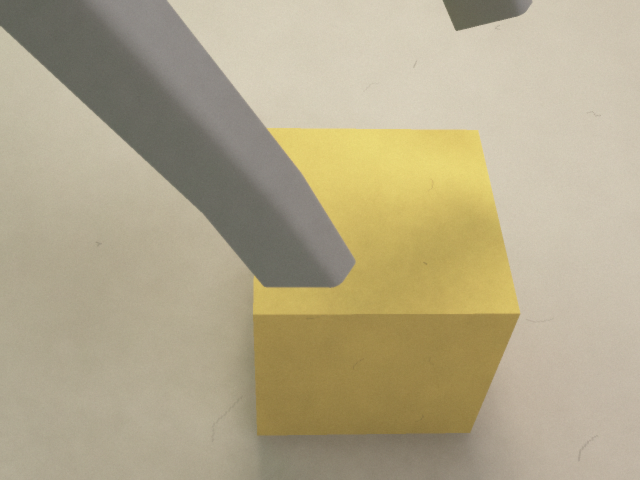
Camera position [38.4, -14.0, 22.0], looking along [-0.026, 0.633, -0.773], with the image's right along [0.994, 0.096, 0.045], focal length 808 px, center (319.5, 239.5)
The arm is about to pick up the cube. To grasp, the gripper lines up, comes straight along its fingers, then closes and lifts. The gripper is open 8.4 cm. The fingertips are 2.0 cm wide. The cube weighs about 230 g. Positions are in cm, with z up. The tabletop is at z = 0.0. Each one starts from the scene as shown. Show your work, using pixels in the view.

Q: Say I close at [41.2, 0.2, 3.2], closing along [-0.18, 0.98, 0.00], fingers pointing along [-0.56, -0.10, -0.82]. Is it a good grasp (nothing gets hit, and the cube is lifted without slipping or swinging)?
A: Open fingertips: [409, 178] and [459, 414]
Their height above the table: 3.2 cm
Way in: clear.
The fingers overlap it by 3.3 cm from their tips.
Width at the pads: 6.3 cm
Once gripped, the pads press on it head-on.
Weight: about 230 g
Center of mass: [366, 284]
The pads can hold that.
Answer: Yes

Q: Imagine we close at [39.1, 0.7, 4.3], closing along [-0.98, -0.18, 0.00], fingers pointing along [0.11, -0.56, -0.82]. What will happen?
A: Open fingertips: [218, 243] and [509, 231]
Their height above the table: 4.3 cm
Way in: clear.
The fingers overlap it by 3.1 cm from their tips.
Width at the pads: 6.3 cm
Once gripped, the pads press on it head-on.
Weight: about 230 g
Center of mass: [366, 284]
The pads can hold that.
Answer: It's held firmly, and lifts cleanly.

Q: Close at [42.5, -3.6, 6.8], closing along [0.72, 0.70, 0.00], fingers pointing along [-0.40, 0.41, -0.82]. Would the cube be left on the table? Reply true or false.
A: Open fingertips: [376, 432] and [629, 242]
Their height above the table: 6.8 cm
Way in: clear.
Between the pads: nothing. They close 0.6 cm short of it.
Answer: true

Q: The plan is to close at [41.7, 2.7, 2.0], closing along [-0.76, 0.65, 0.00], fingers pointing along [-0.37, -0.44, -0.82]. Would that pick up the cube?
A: Open fingertips: [351, 174] and [550, 326]
Their height above the table: 2.0 cm
Way in: clear.
The fingers overlap it by 2.7 cm from their tips.
They meet a corner or a slope.
That's too steep for friction to hold.
Answer: No.
